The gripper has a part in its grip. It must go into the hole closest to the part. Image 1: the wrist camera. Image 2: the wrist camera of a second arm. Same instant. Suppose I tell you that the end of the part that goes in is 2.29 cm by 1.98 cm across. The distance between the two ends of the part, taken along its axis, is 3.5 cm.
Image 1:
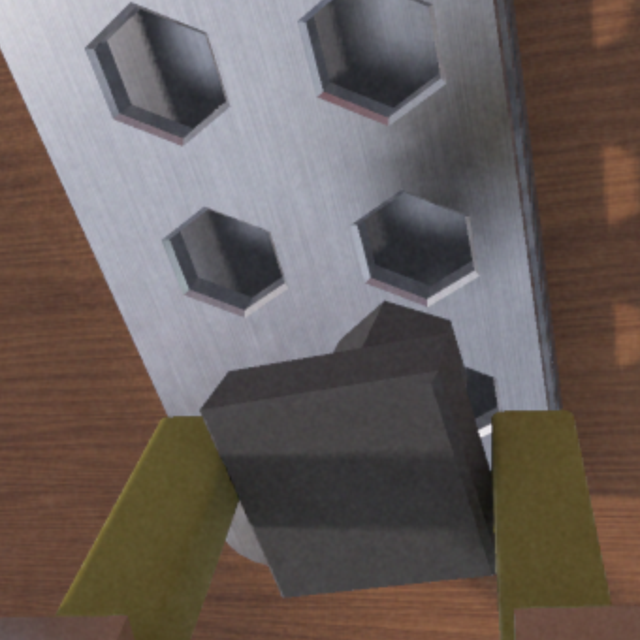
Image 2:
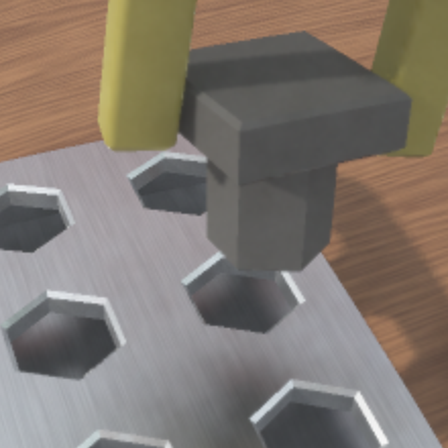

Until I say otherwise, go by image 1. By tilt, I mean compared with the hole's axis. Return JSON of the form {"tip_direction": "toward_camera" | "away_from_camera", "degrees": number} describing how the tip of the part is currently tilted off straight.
{"tip_direction": "away_from_camera", "degrees": 8}
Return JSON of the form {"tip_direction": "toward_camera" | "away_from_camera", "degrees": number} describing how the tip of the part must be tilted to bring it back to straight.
{"tip_direction": "toward_camera", "degrees": 8}
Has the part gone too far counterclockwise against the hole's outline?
Yes
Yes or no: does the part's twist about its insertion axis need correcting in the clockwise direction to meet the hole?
Yes
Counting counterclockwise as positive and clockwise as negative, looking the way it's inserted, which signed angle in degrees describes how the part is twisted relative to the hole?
7°
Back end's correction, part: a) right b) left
a
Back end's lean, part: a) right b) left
b
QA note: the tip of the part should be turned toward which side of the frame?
Left
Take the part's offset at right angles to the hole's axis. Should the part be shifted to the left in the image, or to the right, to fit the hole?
It should be shifted to the left.
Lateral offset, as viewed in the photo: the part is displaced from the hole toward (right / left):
Right
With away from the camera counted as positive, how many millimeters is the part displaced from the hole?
8 mm
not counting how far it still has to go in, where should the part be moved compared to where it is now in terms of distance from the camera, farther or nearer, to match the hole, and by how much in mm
nearer, 8 mm
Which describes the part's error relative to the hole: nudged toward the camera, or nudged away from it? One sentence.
It's nudged away from the camera.
